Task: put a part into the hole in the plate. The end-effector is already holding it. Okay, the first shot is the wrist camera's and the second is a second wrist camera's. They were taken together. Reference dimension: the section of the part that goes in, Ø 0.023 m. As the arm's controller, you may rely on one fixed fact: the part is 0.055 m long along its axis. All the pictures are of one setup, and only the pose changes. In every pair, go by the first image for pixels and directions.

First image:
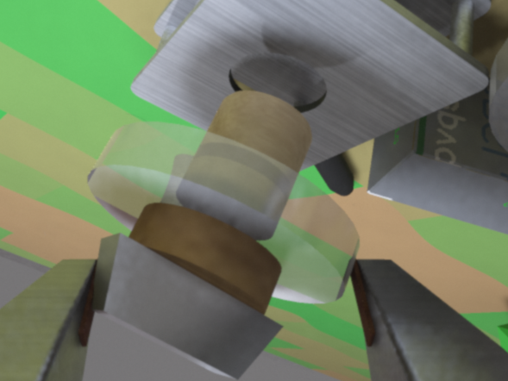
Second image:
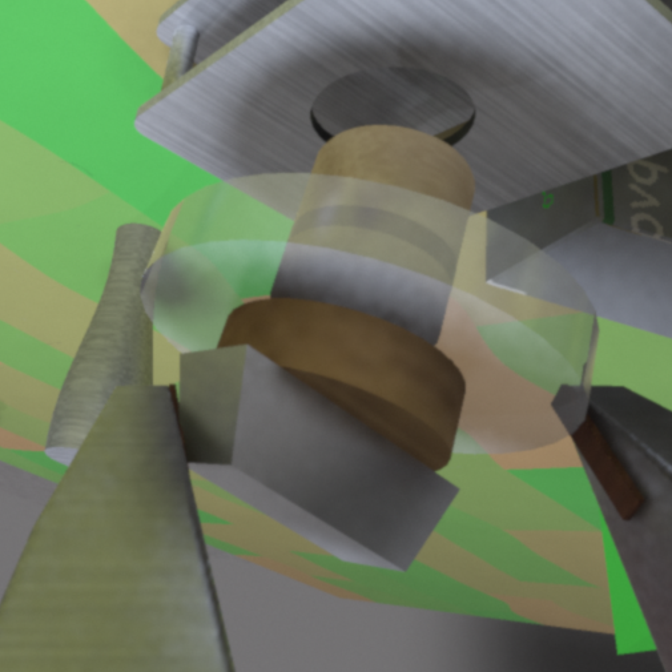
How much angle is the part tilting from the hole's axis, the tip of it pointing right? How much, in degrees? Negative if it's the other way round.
+10

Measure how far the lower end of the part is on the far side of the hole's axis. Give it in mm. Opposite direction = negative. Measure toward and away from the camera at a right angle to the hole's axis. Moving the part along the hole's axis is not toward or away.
-4.1
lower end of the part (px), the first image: (267, 120)
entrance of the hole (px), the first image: (276, 85)
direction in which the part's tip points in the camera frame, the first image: [0.40, -0.83, 0.40]

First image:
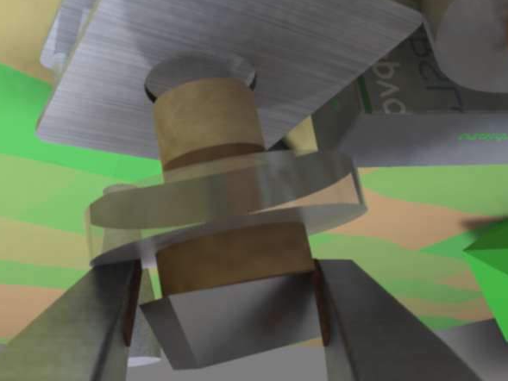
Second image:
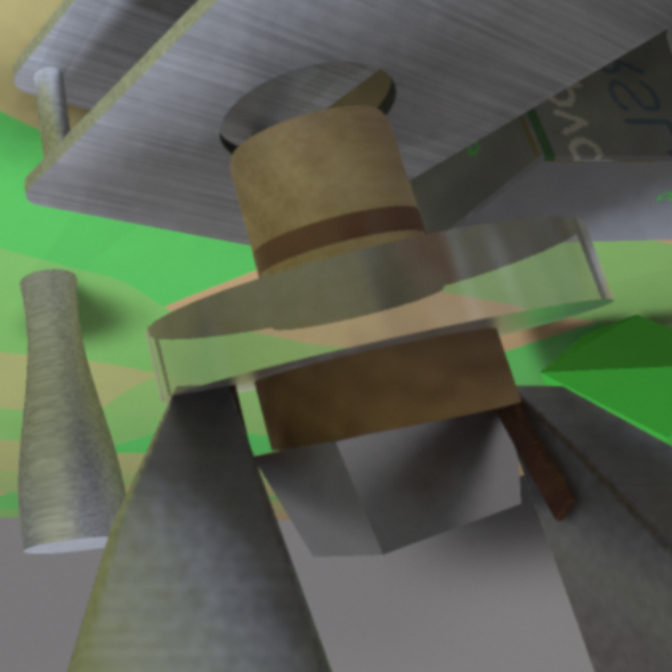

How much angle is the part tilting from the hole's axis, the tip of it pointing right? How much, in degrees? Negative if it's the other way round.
-5

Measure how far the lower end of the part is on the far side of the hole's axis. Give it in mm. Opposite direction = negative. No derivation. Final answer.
+2.2
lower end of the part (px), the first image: (202, 100)
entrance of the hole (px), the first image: (201, 85)
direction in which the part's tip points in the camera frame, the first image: [-0.19, -0.95, 0.26]
